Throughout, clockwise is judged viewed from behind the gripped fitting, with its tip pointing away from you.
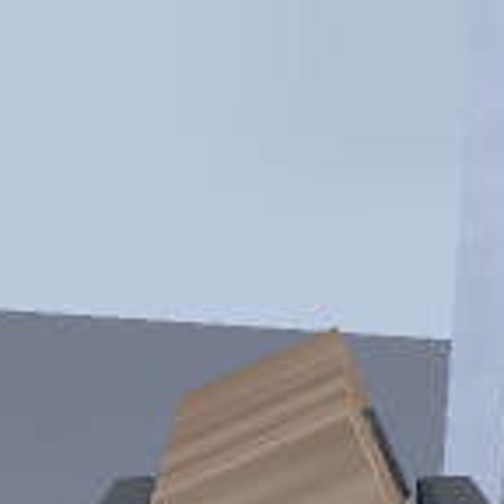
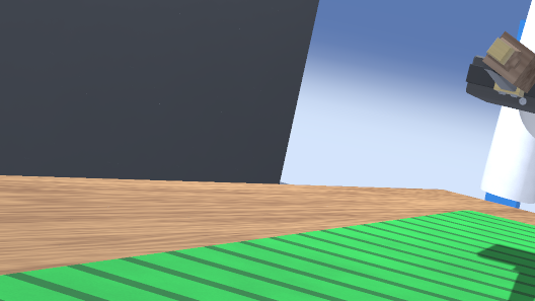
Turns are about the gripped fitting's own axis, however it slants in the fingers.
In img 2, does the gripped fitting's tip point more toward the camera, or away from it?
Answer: Toward
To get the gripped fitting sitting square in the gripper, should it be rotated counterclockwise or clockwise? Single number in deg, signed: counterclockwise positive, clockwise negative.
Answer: -24
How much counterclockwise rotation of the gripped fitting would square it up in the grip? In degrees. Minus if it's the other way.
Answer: -24
